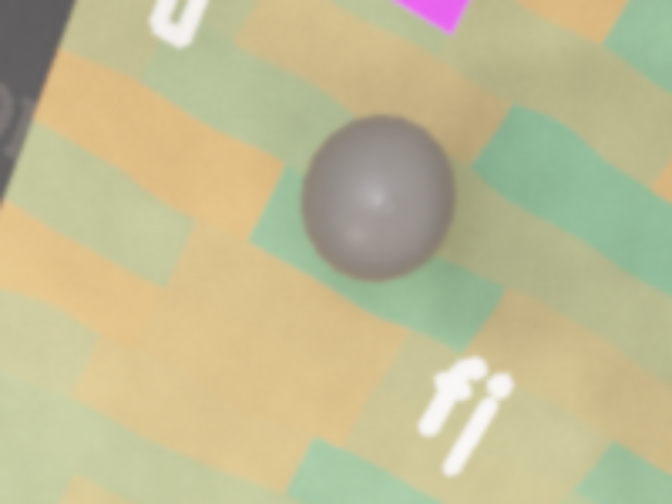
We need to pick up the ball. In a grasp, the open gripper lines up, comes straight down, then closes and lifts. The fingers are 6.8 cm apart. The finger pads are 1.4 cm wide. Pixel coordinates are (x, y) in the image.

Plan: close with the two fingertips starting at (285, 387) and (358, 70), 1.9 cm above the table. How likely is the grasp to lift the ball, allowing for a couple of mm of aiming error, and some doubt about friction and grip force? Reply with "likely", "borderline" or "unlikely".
borderline
